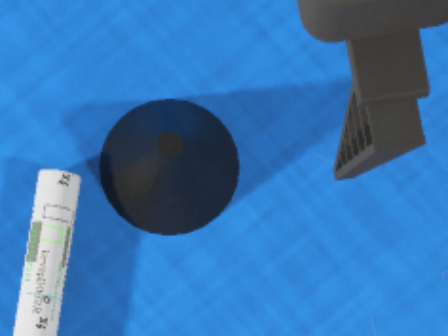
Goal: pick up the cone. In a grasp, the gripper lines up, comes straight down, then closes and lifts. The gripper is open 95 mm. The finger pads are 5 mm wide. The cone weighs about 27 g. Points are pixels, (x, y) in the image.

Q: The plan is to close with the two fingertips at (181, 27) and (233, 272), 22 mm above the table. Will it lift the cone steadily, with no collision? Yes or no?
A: No
